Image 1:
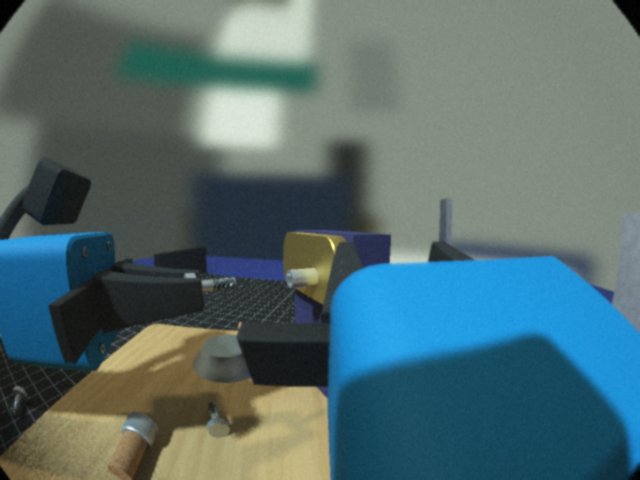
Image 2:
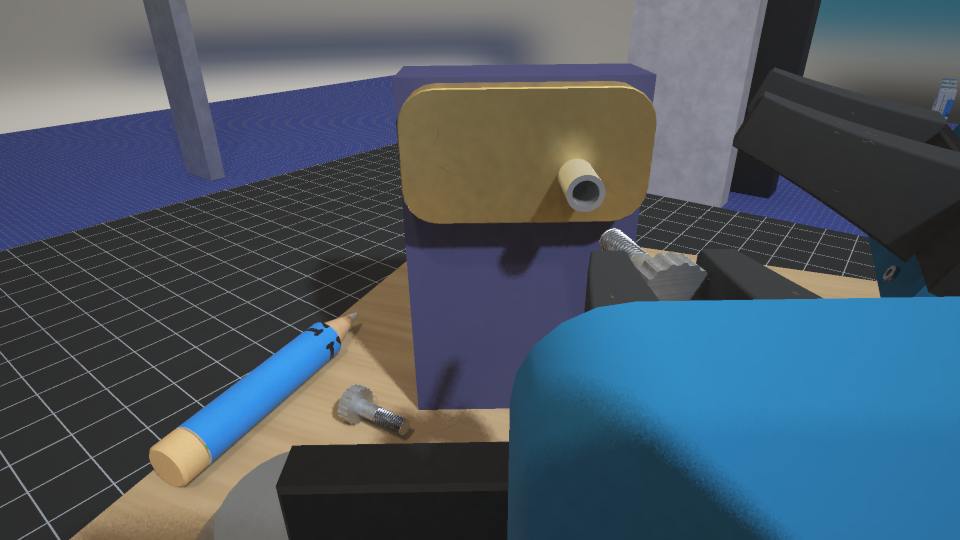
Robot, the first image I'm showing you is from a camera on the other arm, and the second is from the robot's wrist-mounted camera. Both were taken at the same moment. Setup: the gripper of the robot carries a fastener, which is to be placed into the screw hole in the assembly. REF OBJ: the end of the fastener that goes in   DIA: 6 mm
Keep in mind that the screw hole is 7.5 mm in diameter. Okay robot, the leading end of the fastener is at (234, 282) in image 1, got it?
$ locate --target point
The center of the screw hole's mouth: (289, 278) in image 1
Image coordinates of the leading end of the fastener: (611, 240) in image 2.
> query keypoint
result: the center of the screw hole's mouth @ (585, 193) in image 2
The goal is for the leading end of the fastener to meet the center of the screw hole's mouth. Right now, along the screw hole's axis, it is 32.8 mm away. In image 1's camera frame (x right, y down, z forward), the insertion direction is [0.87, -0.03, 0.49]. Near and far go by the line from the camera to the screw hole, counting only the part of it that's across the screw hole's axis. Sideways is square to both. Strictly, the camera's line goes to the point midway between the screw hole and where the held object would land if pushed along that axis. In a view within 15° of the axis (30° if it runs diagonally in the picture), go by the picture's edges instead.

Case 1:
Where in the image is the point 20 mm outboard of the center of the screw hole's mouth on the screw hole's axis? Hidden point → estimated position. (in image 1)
(256, 281)

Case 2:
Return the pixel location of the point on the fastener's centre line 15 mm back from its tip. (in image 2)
(643, 270)

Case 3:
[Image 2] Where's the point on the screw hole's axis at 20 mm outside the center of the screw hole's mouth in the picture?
(601, 220)

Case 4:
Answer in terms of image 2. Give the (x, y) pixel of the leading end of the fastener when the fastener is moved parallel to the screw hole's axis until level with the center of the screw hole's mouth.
(584, 192)

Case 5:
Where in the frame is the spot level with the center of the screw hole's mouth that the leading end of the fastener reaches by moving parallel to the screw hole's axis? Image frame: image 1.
(289, 278)

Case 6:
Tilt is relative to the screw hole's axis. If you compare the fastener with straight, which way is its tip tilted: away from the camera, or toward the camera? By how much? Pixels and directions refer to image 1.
Away from the camera, 11 degrees

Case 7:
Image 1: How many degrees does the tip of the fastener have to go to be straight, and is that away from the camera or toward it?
11°, toward the camera

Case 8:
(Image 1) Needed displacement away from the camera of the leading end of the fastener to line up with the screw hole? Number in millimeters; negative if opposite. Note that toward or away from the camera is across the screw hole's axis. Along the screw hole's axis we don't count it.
-0.4

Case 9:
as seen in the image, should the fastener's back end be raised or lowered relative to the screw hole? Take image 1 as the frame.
it should be raised.

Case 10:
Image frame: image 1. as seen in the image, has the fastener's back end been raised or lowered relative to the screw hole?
it's been lowered.
